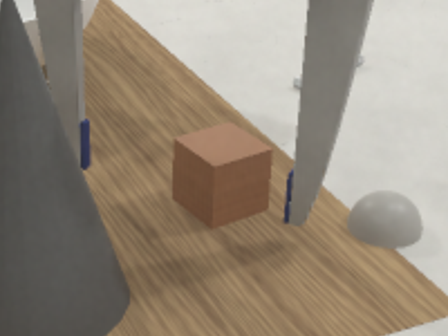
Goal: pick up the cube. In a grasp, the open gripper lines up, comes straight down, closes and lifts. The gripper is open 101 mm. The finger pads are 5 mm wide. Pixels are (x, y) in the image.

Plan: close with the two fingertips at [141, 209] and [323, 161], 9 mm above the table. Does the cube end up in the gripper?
Yes.
